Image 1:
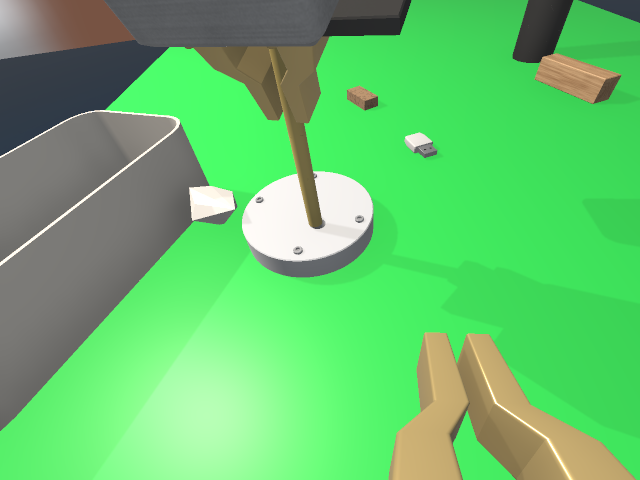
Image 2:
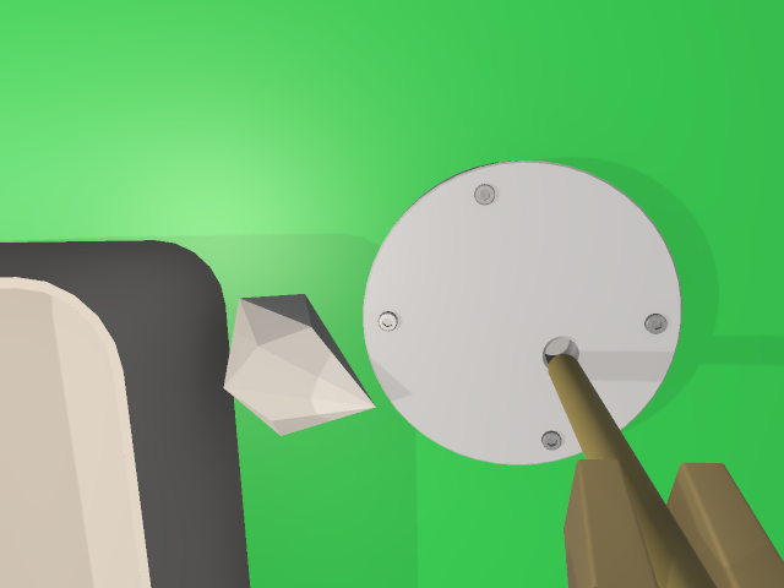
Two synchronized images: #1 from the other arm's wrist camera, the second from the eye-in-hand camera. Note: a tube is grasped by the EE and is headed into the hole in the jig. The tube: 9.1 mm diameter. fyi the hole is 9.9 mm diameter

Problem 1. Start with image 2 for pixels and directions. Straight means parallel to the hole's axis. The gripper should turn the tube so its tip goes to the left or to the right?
So the tip goes to the left.
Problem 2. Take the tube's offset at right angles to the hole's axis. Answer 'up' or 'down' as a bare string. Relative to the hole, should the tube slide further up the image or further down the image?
up
